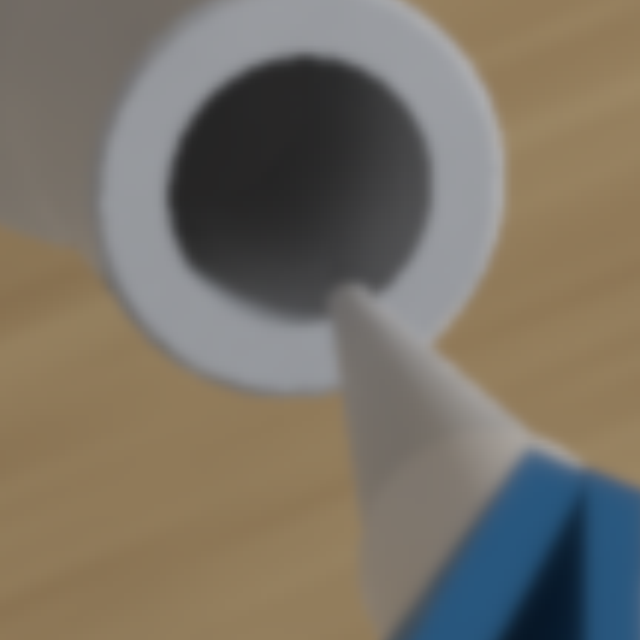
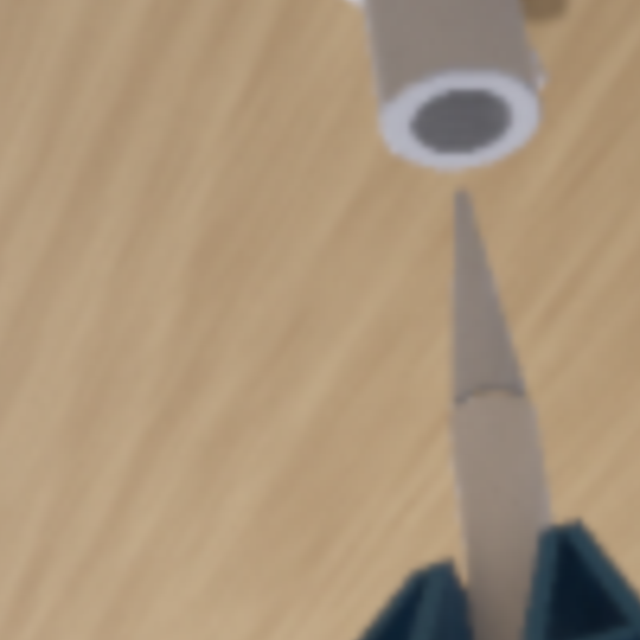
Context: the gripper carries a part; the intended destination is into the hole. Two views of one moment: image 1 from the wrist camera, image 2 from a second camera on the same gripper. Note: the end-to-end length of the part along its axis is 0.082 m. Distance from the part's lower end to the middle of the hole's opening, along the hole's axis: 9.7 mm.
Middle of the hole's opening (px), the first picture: (301, 189)
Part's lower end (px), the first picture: (348, 302)
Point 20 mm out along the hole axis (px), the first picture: (416, 300)
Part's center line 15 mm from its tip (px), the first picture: (424, 441)
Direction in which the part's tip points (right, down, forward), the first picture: [-0.19, -0.11, 0.98]
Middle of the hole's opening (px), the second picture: (462, 122)
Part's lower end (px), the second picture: (461, 194)
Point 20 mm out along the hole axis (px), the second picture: (493, 294)
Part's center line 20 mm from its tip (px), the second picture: (485, 367)
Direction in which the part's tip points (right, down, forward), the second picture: [-0.17, -0.80, 0.57]
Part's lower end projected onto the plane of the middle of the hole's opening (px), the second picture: (447, 112)
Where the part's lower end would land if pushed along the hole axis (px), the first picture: (296, 248)
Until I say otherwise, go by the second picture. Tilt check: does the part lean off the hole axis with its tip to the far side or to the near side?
Far side
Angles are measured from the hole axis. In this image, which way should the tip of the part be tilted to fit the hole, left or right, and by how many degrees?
Left, 2 degrees
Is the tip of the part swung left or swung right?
It's swung right.
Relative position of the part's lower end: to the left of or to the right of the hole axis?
Left
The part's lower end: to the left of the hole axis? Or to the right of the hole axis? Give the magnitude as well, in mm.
Left, 1.3 mm
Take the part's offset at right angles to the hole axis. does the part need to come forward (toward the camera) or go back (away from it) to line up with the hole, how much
back, 1.8 mm
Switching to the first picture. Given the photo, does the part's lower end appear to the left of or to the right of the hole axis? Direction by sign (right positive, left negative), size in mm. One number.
-0.2
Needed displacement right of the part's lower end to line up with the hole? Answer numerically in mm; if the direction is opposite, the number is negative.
0.2
